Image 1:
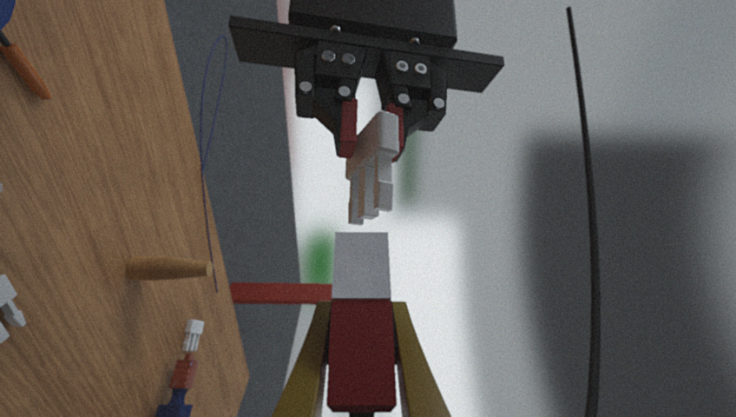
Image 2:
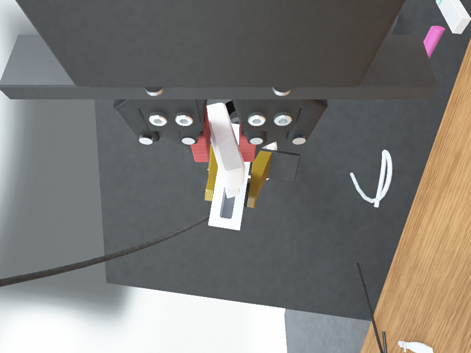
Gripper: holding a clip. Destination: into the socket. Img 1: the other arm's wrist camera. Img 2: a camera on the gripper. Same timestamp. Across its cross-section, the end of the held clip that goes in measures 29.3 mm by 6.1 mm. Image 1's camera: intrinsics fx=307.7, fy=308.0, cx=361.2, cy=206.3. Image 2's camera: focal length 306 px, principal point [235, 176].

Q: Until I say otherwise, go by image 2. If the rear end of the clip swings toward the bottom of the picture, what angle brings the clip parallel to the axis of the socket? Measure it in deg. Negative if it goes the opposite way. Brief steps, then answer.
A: Leading end at [226, 173]
30 mm back along its center line: [224, 143]
If it were straight, that would be at [222, 161]
The difference has a component of 18.7 px toward the top of the picture
At about 2.35 px/mm, that's 18.7 / 2.35 = 8.0 mm
Its rear end leans asin(8.0 / 30) = 15° that way, so its leading end points toward the bottom of the picture
Answer: 15

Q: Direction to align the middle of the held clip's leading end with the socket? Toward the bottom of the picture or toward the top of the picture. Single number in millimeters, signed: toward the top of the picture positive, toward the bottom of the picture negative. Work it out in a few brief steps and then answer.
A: Leading end at [226, 173], socket at [229, 190]
Gap along the axis ≈ 12.8 mm
Pushed straight in, it lands at [227, 177]
Its miss has a component of 13.8 px toward the top of the picture
Scale that way ≈ 1.81 px/mm
Offset = 13.8 / 1.81 = 7.6 mm
Answer: -7.6

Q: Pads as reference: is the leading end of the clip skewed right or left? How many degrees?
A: 0°

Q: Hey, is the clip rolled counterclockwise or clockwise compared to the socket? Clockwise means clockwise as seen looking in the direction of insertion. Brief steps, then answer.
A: Across its leading end, its midline runs from [220, 174] to [232, 171]
Matched to the socket, that would run from [220, 172] to [232, 174]
So it's rolled about 25° counterclockwise
Answer: counterclockwise

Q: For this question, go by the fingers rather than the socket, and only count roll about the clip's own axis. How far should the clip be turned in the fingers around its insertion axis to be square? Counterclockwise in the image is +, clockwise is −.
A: -16°
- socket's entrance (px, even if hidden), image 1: [361, 257]
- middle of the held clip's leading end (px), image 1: [368, 217]
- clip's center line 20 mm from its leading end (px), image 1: [369, 169]
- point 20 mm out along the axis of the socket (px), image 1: [361, 211]
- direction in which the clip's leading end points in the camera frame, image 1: [-0.02, 0.95, -0.30]
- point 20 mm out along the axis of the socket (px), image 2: [228, 186]
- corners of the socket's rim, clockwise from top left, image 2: [228, 163], [240, 165], [231, 219], [219, 217]
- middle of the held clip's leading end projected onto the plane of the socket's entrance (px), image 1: [368, 248]
